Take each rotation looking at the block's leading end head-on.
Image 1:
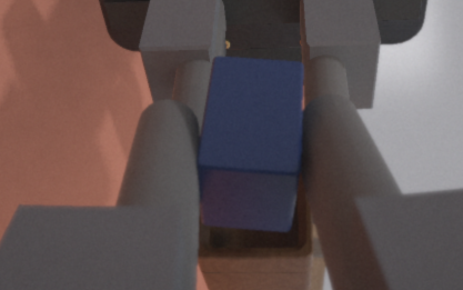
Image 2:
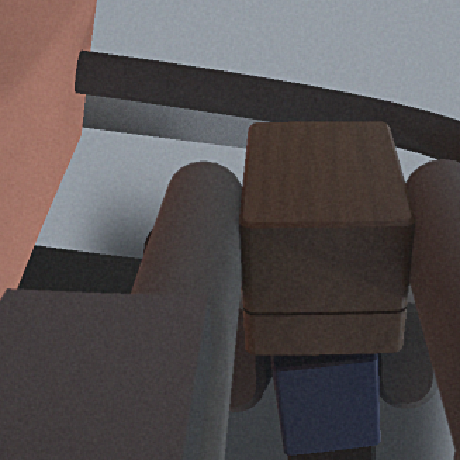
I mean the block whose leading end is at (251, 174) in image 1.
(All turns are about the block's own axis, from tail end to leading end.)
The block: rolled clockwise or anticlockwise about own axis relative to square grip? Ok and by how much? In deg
Anticlockwise, 8 degrees
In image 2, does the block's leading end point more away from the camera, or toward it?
Toward
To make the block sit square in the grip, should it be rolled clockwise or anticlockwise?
Clockwise
